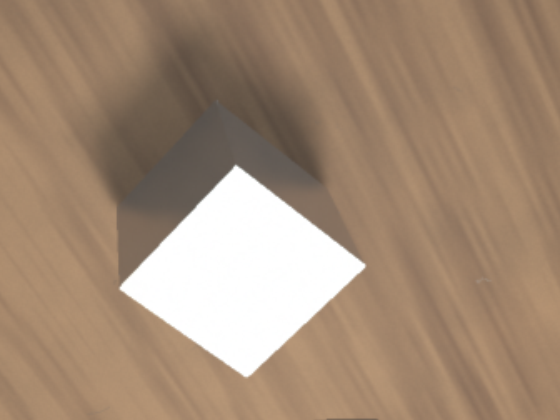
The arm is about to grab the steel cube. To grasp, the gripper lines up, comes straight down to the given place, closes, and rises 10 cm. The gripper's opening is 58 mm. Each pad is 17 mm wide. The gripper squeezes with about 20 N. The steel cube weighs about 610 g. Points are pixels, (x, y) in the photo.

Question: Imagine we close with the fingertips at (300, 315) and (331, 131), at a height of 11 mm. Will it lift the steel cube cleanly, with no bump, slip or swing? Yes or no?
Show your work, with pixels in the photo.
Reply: Way in: clear.
The fingers overlap it by 32 mm from their tips.
They meet a corner or a slope.
That's too steep for friction to hold.
Answer: No
